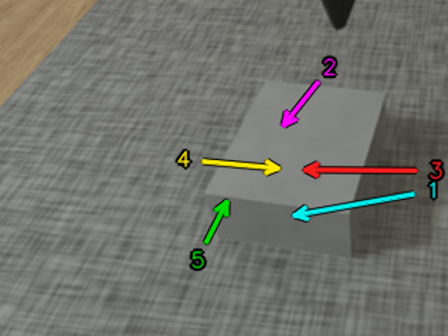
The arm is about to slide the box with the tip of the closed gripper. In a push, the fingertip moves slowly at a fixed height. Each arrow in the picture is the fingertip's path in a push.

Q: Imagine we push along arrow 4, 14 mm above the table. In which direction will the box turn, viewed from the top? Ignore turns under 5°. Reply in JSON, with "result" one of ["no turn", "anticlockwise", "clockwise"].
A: {"result": "no turn"}
